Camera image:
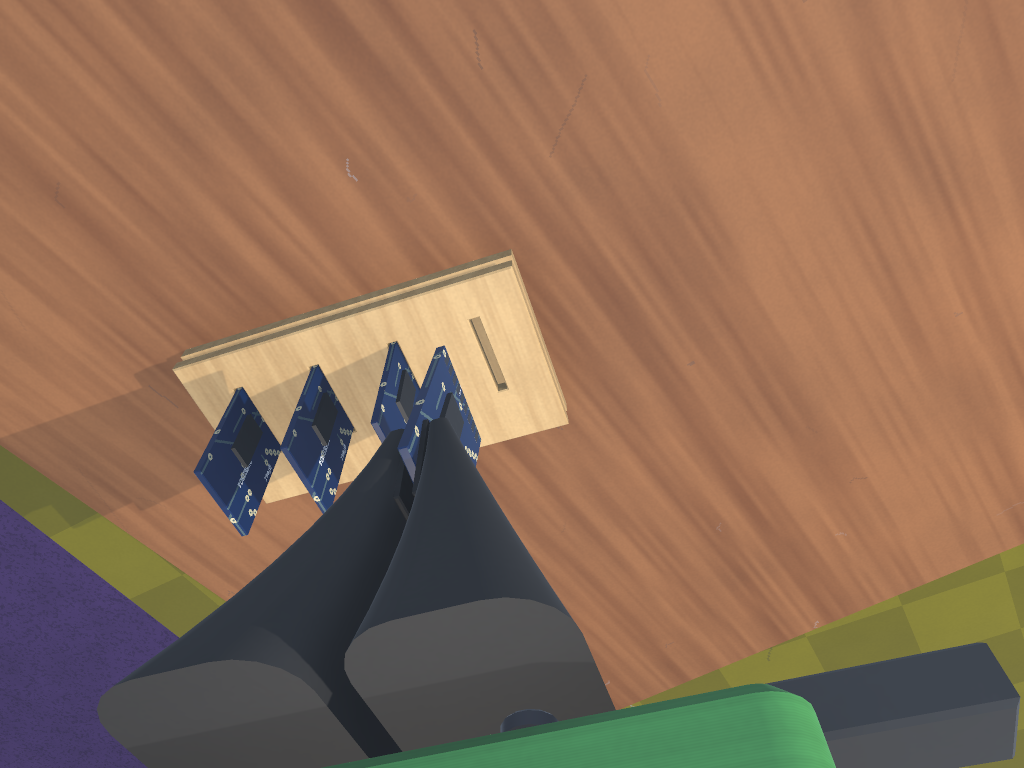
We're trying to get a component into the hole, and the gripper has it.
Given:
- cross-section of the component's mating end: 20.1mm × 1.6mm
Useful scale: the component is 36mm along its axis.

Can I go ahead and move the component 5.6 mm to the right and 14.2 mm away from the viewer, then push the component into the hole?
Not yet. Swing the component's rear end 4 degrees to the right and 8 degrees away from the viewer, pivoting on its tip. Then make that move, and guide it straight in.
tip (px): (459, 394)
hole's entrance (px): (488, 355)
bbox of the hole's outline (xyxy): [468, 317, 507, 391]
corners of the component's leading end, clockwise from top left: (436, 347), (444, 344), (481, 438), (473, 440)
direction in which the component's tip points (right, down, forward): [0.06, -0.43, 0.90]
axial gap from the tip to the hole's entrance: 36.6 mm
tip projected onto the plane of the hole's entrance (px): (467, 301)
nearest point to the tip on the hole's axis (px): (485, 455)
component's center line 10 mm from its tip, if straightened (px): (456, 427)
